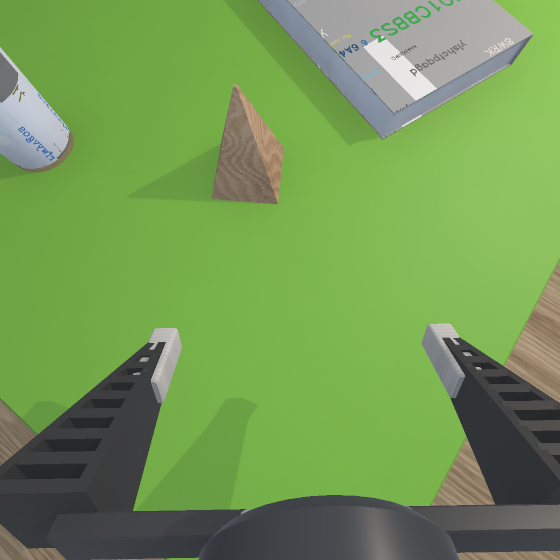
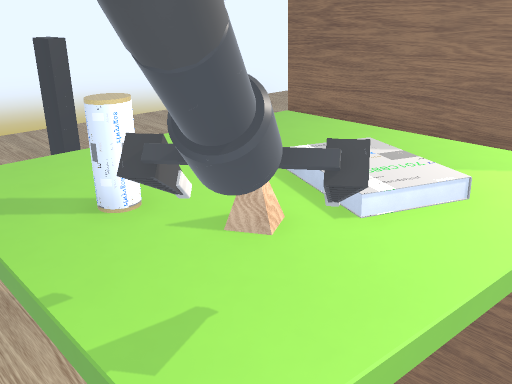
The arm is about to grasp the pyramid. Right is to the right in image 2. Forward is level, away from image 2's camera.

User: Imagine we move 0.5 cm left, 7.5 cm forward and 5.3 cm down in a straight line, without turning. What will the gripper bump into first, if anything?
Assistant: Nothing
